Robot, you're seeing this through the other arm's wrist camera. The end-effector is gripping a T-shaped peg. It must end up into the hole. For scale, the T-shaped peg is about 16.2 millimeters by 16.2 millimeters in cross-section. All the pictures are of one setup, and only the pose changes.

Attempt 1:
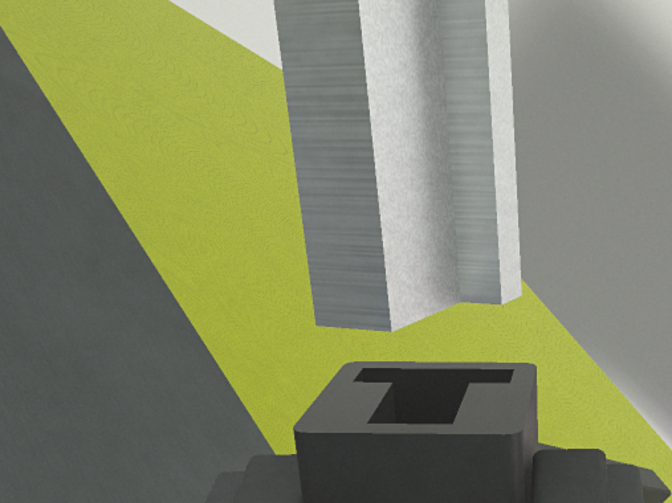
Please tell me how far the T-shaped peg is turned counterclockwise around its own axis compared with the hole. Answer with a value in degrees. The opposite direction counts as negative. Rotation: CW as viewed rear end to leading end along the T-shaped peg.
-21
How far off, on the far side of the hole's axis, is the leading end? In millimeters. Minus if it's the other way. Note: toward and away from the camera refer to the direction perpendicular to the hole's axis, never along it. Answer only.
-5.9
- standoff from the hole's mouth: 10.5 mm

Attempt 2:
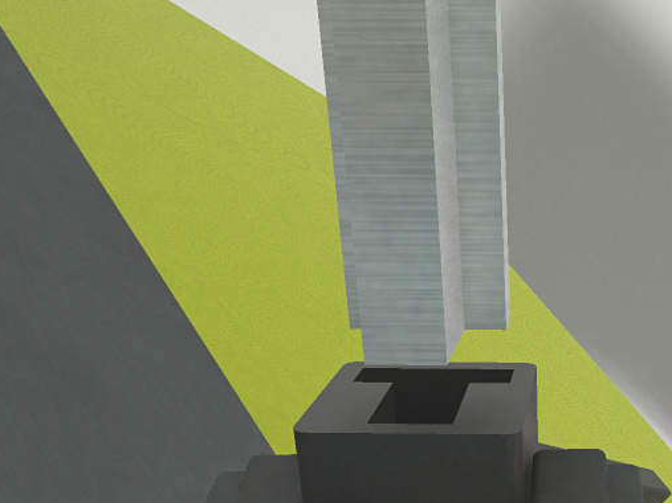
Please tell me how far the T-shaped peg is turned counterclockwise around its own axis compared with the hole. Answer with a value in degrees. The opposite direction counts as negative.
0
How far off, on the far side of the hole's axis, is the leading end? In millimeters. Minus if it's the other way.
0.0
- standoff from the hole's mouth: 5.7 mm

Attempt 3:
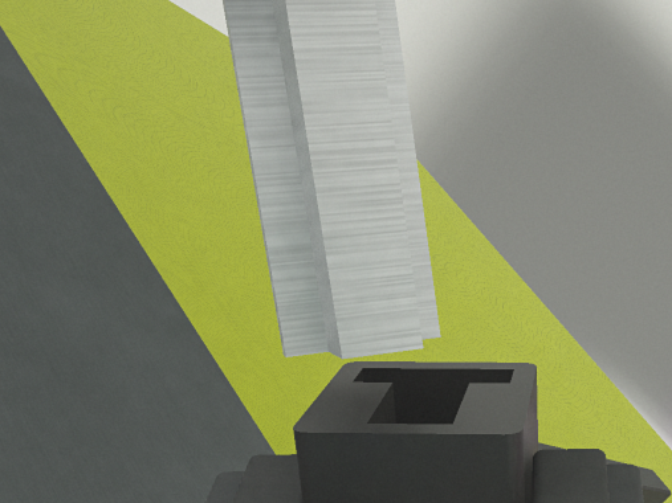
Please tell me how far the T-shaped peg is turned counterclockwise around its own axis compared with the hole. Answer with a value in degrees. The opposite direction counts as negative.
+23
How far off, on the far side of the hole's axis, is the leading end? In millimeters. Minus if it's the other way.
+2.5
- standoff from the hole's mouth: 4.3 mm

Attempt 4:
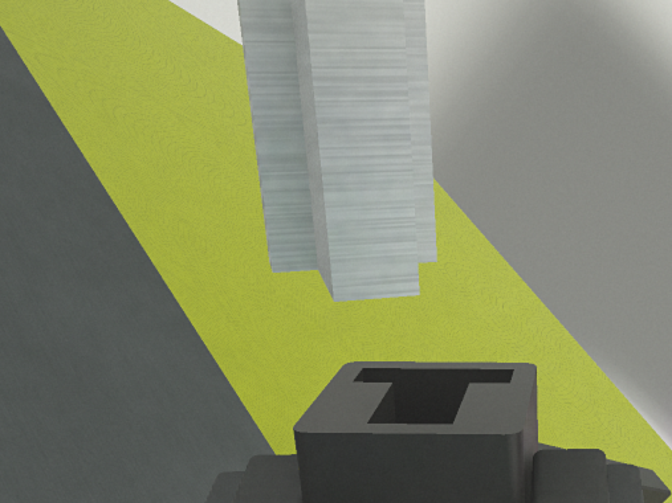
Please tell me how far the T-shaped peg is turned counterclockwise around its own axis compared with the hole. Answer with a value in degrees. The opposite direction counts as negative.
+22
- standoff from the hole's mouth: 12.1 mm

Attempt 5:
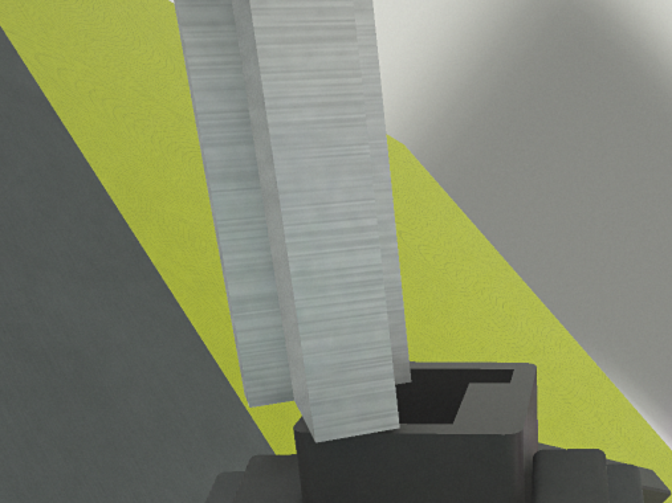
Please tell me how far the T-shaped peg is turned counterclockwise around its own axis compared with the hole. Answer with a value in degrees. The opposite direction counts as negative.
+26
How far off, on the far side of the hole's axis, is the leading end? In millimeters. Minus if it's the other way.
-2.9
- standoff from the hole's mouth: 0.3 mm

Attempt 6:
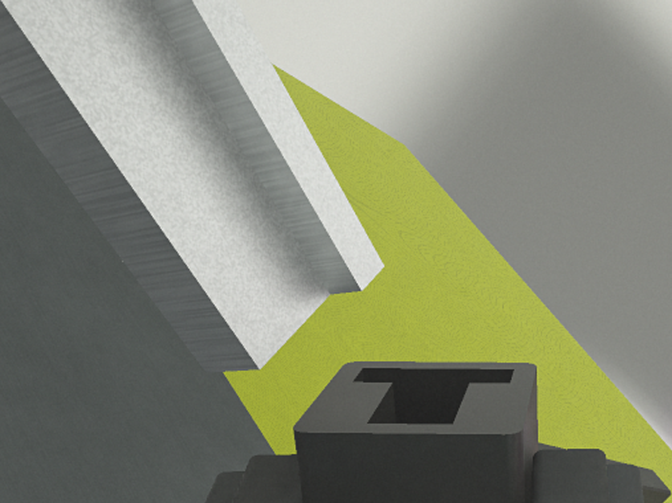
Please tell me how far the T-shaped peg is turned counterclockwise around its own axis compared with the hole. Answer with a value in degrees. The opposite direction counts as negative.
-26
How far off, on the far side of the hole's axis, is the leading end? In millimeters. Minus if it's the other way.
+3.7
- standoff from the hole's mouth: 7.6 mm
